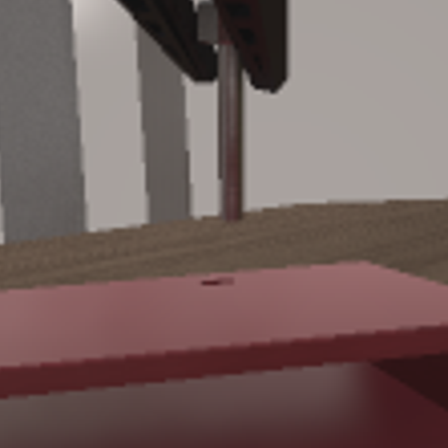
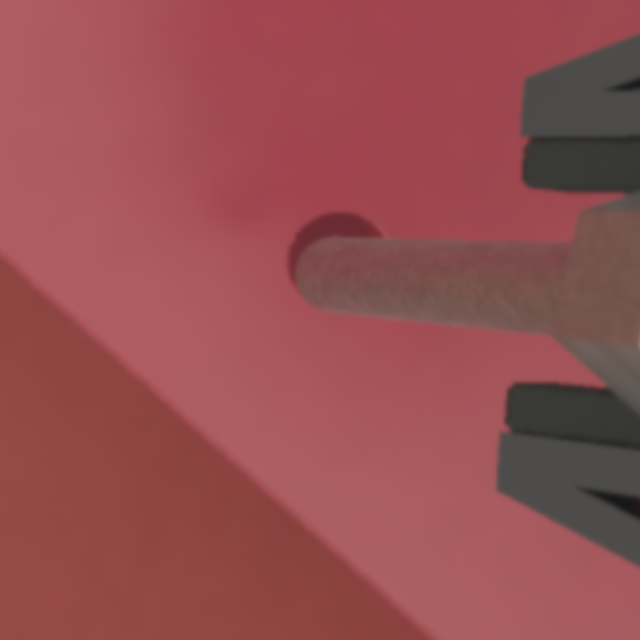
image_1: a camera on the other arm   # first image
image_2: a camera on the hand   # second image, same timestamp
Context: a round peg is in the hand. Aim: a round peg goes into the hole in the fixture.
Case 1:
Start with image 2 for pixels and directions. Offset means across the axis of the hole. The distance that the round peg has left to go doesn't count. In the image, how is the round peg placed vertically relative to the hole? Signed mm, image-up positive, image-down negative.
+1.2 mm
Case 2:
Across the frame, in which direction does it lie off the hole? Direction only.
left
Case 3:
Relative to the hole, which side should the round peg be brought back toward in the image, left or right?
Right
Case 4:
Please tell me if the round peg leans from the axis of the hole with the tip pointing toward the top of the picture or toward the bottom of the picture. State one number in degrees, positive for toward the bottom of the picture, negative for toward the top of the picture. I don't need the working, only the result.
+10
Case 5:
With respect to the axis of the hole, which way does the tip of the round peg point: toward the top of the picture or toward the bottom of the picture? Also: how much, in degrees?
Down, 10°
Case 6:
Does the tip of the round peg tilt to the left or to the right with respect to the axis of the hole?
Left
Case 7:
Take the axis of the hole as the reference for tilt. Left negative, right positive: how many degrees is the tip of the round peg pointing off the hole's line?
-8°
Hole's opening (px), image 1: [217, 282]
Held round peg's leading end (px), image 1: [232, 218]
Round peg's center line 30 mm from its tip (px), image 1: [230, 55]
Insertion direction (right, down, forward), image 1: [0.06, 1.00, 0.07]
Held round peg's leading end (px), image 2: [333, 274]
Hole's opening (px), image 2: [339, 259]
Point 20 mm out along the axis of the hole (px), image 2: [448, 327]
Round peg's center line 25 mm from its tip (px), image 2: [571, 290]
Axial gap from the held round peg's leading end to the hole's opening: 1.15 cm
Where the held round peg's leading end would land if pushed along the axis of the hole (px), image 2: [280, 240]
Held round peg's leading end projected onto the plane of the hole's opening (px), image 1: [235, 279]
